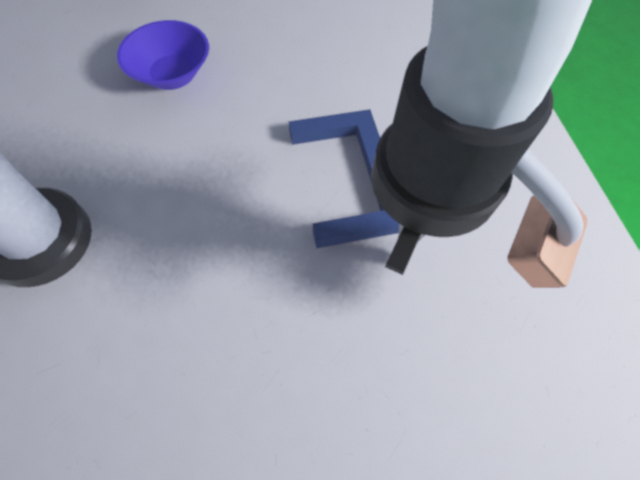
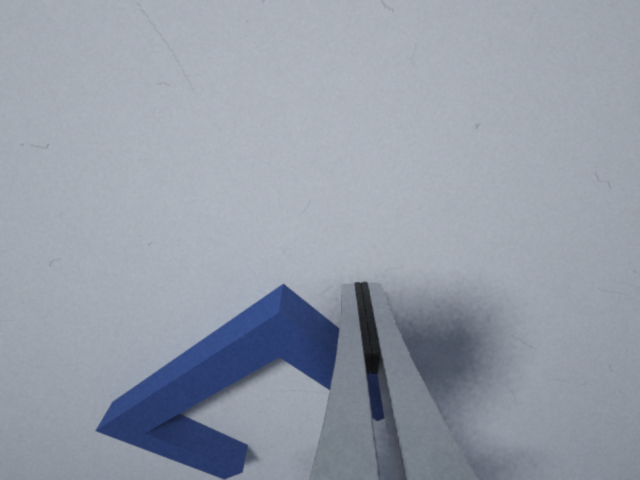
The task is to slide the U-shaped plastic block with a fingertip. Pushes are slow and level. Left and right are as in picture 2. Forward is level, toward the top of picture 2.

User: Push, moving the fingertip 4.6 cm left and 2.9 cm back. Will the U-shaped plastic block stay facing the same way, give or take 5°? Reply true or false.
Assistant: false

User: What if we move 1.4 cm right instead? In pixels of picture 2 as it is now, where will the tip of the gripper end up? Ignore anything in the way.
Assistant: (400, 291)

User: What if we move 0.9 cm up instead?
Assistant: (363, 310)

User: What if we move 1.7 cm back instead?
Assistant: (356, 323)

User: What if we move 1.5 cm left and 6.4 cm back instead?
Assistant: (318, 389)

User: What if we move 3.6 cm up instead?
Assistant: (374, 389)

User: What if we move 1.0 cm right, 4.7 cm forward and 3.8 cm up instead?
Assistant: (465, 239)
